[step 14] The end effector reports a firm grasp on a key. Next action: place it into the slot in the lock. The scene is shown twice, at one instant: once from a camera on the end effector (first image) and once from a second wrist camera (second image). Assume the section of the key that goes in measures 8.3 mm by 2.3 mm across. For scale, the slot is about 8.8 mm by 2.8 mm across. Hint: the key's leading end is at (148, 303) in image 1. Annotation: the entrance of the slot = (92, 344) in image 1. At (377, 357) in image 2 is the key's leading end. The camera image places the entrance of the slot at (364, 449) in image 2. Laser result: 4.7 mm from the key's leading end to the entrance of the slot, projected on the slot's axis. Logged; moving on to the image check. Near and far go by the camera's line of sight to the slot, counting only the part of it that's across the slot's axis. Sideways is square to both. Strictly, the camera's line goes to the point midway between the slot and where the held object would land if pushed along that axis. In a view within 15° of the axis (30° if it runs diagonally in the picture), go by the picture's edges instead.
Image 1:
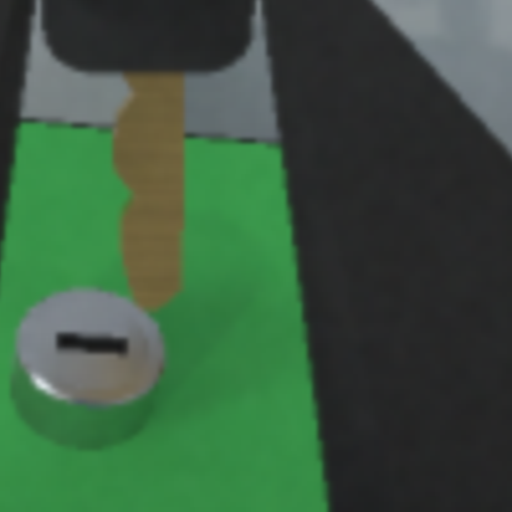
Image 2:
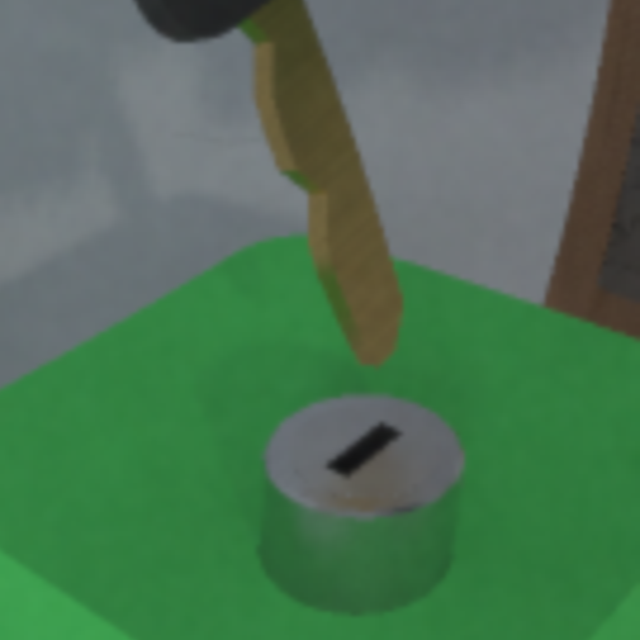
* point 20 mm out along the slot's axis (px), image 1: (114, 238)
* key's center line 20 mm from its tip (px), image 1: (148, 166)
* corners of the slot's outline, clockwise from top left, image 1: (57, 332), (127, 338), (127, 355), (56, 349)
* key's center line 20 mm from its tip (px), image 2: (313, 147)
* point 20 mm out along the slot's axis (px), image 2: (370, 228)
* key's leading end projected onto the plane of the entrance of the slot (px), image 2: (375, 405)
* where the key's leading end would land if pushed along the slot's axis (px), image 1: (142, 326)
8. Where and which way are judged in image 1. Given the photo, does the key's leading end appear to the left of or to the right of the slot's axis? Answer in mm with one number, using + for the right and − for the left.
6
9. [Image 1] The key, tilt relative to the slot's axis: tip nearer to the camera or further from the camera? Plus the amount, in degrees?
13 degrees nearer
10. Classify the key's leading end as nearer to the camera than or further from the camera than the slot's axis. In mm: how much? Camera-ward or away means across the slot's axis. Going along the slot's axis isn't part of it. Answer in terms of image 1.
5 mm further
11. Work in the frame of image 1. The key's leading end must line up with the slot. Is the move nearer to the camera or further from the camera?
nearer
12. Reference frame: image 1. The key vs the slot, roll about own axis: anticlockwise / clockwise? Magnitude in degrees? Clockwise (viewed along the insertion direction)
3 degrees clockwise
